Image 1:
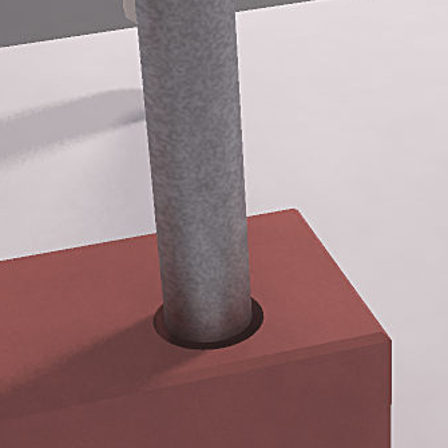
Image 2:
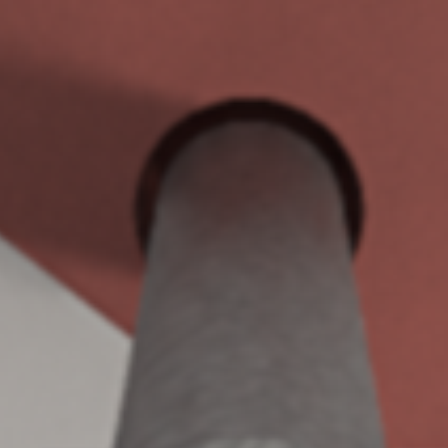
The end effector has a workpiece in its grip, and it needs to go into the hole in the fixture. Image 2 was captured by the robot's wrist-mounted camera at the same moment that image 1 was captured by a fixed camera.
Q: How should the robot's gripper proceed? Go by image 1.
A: It's lined up and straight, so slide it straight in.
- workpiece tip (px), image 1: (208, 317)
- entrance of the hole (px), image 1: (208, 317)
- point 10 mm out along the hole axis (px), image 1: (205, 280)
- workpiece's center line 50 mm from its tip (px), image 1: (193, 120)
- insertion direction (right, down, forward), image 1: [0.07, 0.90, 0.42]
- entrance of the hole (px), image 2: (249, 212)
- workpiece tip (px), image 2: (249, 212)
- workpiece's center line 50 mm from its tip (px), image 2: (249, 335)
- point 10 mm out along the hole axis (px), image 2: (249, 232)
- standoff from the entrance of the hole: 0 mm
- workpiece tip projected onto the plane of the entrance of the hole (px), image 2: (249, 212)
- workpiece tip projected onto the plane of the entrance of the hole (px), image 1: (208, 317)
